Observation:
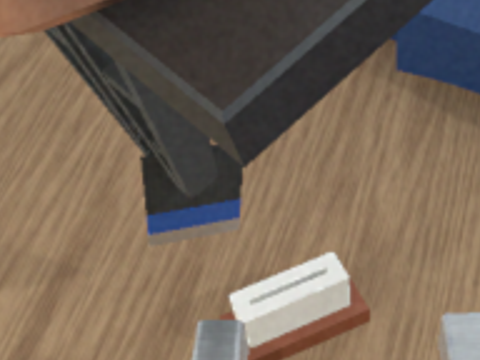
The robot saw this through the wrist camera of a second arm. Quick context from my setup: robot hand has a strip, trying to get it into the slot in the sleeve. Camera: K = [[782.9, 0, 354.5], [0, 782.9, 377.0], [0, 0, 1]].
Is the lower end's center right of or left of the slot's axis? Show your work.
Lower end at (194, 236), slot at (288, 285)
Gap along the axis ≈ 21.9 mm
Pushed straight in, it lands at (215, 297)
Its miss has a component of 74.1 px left
Scale that way ≈ 4.3 px/mm
Offset = 74.1 / 4.3 = 17.2 mm
Answer: Left

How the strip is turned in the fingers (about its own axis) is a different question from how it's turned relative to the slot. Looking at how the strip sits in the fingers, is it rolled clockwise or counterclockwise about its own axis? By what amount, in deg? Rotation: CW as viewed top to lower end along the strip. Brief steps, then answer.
Across its lower end, its midline runs from (150, 245) to (237, 228)
Square in the fingers, that would run from (157, 258) to (230, 216)
So it's rolled about 22° clockwise
Answer: Clockwise, 22°

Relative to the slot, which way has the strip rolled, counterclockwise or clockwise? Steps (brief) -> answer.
Across its lower end, its midline runs from (150, 245) to (237, 228)
Matched to the slot, that would run from (151, 249) to (236, 225)
So it's rolled about 6° clockwise
Answer: Clockwise

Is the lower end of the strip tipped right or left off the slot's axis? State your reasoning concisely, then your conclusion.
Lower end at (194, 236)
10 mm back along its center line: (194, 206)
If it were straight, that would be at (183, 204)
The difference has a component of 9.9 px right
At about 5.11 px/mm, that's 9.9 / 5.11 = 1.9 mm
Its top leans asin(1.9 / 10) = 11° that way, so its lower end points left
Answer: Left

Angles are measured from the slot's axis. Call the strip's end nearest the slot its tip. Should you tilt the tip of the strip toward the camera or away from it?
toward

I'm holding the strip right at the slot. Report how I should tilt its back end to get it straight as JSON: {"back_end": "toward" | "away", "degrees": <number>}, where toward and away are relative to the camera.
{"back_end": "away", "degrees": 6}

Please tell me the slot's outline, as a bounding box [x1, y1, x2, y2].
[248, 267, 328, 304]

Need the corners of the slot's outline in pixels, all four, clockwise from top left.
(248, 299), (325, 267), (328, 271), (251, 304)

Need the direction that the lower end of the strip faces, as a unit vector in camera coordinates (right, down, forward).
[-0.17, 0.44, 0.88]

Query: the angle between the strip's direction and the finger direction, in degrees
20°

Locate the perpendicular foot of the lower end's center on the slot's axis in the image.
(276, 223)
